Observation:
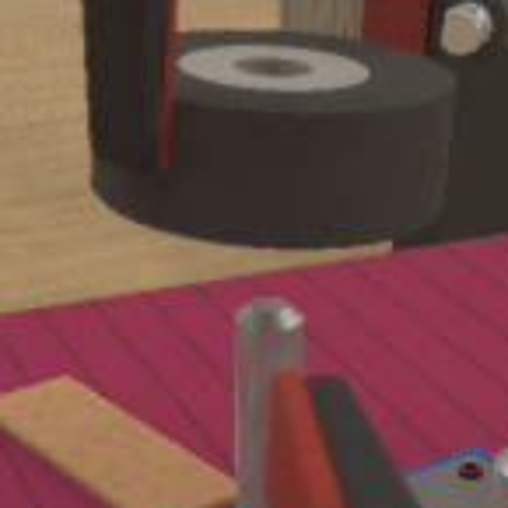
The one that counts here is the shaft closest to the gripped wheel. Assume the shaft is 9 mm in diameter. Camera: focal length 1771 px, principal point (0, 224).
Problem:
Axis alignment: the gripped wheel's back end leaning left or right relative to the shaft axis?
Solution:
Right
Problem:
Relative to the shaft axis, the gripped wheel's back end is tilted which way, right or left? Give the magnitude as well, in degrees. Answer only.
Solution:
4 degrees right
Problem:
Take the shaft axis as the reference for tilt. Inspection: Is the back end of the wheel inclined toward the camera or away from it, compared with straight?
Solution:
The back end is inclined 2° away from the camera.
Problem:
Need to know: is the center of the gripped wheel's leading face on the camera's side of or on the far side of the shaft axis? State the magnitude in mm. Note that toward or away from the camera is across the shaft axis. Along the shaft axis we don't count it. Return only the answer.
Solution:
3.2 mm to the far side
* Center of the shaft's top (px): (268, 304)
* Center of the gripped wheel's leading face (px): (263, 194)
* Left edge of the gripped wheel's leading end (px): (90, 183)
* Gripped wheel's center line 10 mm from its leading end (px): (269, 120)
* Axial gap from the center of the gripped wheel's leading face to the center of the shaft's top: 14.3 mm
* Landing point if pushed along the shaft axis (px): (264, 295)
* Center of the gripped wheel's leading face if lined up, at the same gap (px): (267, 202)
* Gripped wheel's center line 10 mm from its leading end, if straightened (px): (263, 121)
